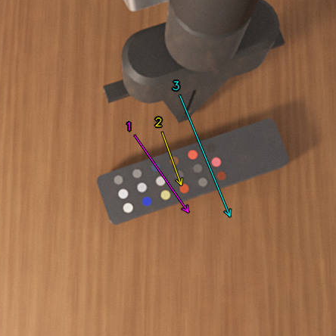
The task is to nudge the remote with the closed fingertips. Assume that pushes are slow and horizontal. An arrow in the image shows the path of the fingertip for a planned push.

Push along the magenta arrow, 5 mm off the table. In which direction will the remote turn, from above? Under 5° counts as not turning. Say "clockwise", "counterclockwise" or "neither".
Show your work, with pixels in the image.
The push goes from (134, 135) to (188, 212).
In the image, it goes mostly down.
The center of mass is at (192, 171).
The push's line passes left of the center of mass.
Pushing down, left of the center of mass, turns it counterclockwise.
Answer: counterclockwise
